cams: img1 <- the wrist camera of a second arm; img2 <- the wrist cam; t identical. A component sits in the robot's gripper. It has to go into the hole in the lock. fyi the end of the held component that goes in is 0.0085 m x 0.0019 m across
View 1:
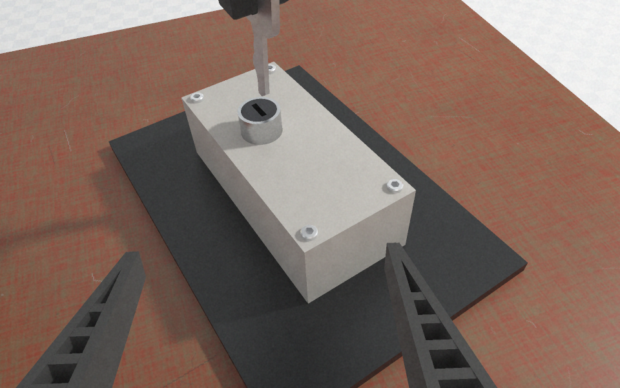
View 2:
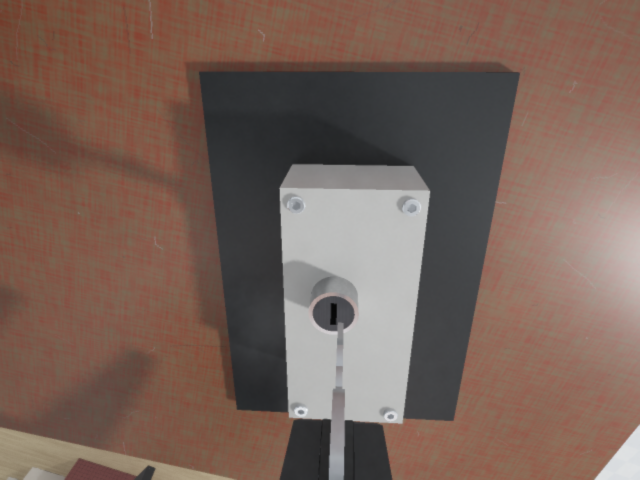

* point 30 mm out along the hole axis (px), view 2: (330, 377)
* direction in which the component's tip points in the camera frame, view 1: [-0.03, 0.58, 0.81]
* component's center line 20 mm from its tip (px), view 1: (259, 51)
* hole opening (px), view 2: (333, 314)
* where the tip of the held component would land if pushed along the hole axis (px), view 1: (264, 107)
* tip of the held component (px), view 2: (340, 325)
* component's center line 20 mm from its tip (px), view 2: (339, 374)
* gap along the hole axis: 6.7 mm

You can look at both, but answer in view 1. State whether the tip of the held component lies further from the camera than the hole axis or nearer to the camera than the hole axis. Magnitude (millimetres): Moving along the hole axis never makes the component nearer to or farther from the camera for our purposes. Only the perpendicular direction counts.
1.3 mm further

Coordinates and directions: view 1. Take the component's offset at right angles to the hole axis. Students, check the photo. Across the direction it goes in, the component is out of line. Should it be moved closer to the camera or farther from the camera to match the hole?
Closer
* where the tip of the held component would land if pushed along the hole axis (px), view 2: (340, 313)

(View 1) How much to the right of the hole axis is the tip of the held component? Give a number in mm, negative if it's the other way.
2.2

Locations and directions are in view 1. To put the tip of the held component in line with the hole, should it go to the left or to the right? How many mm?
2.2 mm left
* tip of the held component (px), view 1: (262, 93)
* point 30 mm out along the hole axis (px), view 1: (249, 42)
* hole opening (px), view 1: (258, 109)

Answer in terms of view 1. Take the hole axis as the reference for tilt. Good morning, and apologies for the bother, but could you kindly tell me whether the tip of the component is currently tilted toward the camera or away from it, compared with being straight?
Away

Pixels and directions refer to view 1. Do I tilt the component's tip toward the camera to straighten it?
Yes.
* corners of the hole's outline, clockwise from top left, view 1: (251, 105), (256, 103), (266, 114), (261, 116)

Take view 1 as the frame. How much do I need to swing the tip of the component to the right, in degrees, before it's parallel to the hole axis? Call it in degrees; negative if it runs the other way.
3

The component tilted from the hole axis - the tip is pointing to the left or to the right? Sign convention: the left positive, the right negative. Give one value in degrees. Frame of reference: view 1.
3
